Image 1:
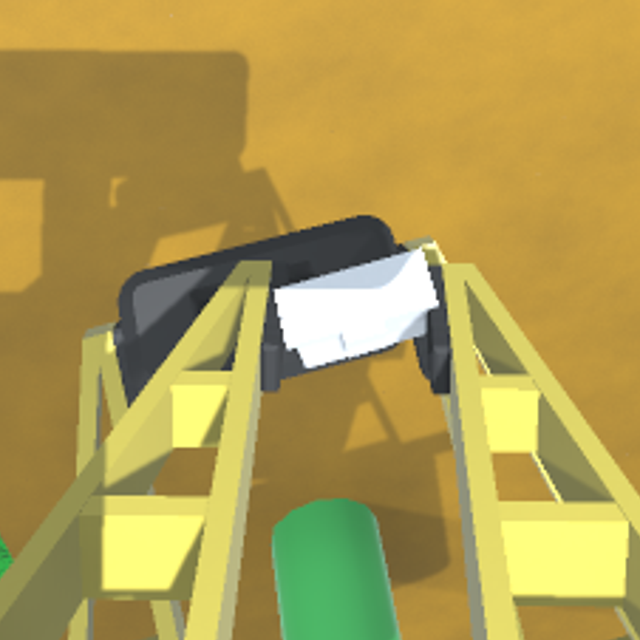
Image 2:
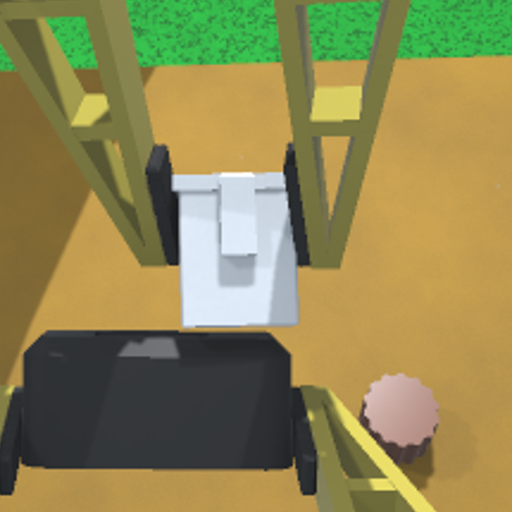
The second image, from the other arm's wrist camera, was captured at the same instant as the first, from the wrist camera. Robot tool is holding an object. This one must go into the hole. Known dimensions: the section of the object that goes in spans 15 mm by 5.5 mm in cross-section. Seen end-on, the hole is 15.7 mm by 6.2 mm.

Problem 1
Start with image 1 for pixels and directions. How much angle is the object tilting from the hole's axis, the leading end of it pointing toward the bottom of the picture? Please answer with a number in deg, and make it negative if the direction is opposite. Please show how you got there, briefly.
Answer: Leading end at (360,328)
10 mm back along its center line: (357,313)
If it were straight, that would be at (360,314)
The difference has a component of 1.2 px toward the top of the picture
At about 9.21 px/mm, that's 1.2 / 9.21 = 0.1 mm
Its back end leans asin(0.1 / 10) = 1° that way, so its leading end points toward the bottom of the picture
Answer: 1
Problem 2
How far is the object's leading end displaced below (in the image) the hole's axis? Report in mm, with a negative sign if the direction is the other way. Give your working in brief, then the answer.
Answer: Leading end at (360,328), hole at (255,299)
Gap along the axis ≈ 1.8 mm
Pushed straight in, it lands at (360,330)
Its miss has a component of 31.0 px toward the bottom of the picture
Scale that way ≈ 8.54 px/mm
Offset = 31.0 / 8.54 = 3.6 mm
Answer: 3.6
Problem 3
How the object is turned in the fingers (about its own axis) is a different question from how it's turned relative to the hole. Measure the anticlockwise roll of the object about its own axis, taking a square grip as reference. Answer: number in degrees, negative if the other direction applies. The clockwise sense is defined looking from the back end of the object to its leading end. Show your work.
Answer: Across its leading end, its midline runs from (300,345) to (420,311)
Square in the fingers, that would run from (298,328) to (422,329)
So it's rolled about 16° anticlockwise
Answer: 16
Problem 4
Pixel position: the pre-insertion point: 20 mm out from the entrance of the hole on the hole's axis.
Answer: (243,266)
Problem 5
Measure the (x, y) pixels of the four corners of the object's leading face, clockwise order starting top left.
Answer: (294,322), (413,288), (426,334), (305,369)
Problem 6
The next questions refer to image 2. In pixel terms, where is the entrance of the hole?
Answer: (151,334)
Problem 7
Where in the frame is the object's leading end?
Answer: (239,325)
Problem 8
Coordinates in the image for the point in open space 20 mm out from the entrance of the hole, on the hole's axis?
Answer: (152,185)
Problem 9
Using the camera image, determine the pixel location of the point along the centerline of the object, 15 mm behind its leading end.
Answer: (235,209)
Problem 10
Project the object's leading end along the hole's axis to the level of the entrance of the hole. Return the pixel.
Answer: (239,339)
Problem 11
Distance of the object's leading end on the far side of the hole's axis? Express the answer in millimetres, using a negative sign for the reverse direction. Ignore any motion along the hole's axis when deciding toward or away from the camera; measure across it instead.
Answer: -6.4
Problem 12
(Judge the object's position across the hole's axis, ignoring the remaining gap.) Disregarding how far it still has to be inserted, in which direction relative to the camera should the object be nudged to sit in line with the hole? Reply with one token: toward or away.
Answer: away
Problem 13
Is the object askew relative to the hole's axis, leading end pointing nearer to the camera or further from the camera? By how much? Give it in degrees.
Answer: Nearer, 1°
